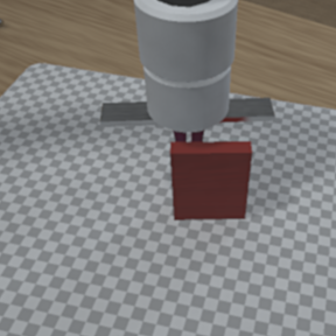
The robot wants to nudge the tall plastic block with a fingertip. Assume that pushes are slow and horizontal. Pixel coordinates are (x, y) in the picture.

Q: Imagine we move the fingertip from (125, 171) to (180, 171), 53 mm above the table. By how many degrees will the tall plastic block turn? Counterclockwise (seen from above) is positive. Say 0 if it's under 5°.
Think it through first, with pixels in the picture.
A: In the picture, it goes mostly right.
The center of mass is at (210, 183). Projected to the push's height, it's at (210, 170).
The push's line passes through the center of mass.
Pushing right, through the center of mass, slides it with almost no turn.
Answer: 0
